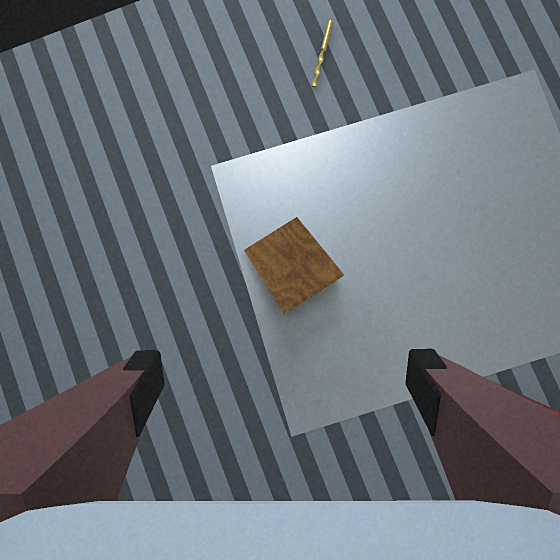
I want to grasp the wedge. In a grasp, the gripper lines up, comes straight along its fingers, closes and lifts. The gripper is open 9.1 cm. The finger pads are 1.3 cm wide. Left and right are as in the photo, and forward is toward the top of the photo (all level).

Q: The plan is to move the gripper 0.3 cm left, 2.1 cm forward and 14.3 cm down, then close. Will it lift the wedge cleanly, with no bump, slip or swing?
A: No.

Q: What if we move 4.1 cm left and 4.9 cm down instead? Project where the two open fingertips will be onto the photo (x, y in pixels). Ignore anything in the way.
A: (112, 355) and (293, 354)

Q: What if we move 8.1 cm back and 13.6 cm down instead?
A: (219, 459) and (349, 458)

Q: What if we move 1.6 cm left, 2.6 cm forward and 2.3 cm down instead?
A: (145, 300) and (351, 299)

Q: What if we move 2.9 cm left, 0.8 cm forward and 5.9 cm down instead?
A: (142, 338) and (315, 337)

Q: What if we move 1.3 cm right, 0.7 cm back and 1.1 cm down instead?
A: (203, 382) and (431, 381)

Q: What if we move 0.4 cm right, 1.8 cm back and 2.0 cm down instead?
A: (186, 406) and (403, 405)
